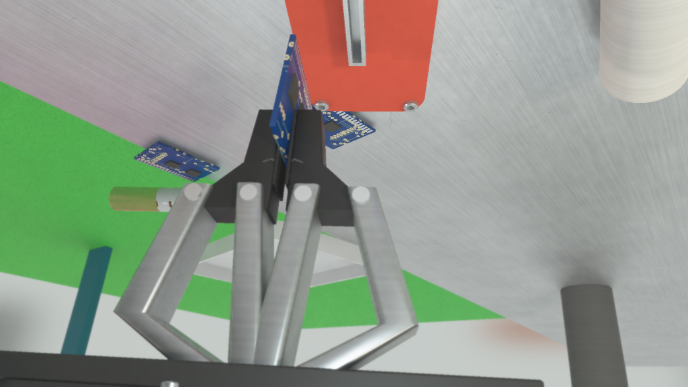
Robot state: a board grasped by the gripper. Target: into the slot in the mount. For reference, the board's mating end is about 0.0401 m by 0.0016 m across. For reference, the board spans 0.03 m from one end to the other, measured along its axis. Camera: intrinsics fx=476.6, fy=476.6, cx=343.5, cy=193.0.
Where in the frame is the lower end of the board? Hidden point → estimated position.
x=303, y=79
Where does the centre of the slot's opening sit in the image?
x=354, y=20
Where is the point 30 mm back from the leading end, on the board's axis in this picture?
x=286, y=162
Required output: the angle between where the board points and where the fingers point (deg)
4.5°
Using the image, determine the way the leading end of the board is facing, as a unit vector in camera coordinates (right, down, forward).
[0.13, -0.90, 0.40]
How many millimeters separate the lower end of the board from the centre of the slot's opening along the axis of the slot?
18.3 mm
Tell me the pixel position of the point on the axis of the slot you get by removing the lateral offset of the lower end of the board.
x=351, y=66
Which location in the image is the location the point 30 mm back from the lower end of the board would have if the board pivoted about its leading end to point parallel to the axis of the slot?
x=294, y=163
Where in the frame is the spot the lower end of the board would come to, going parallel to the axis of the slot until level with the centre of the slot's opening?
x=308, y=34
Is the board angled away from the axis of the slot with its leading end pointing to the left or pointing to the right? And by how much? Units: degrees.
right, 4.4°
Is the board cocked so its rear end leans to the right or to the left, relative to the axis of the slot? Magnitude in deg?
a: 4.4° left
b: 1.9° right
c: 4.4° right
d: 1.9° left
a
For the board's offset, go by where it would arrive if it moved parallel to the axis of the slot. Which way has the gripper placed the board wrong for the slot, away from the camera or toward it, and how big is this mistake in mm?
Away from the camera, 8.5 mm.
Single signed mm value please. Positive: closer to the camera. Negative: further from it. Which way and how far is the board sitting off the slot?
-8.5
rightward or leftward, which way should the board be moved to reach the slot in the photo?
rightward
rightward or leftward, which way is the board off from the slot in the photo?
leftward
